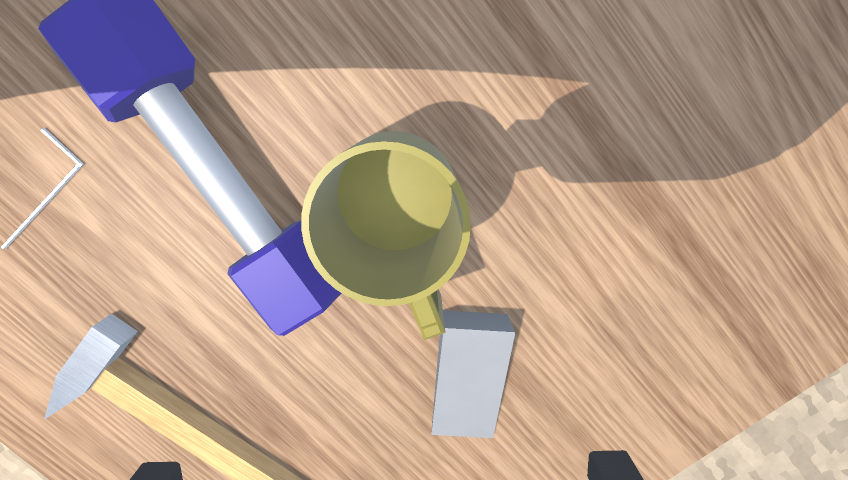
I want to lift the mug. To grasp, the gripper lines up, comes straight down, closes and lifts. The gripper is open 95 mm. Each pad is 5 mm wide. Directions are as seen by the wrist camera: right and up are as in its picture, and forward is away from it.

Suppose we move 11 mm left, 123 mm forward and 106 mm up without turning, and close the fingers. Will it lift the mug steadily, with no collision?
No.
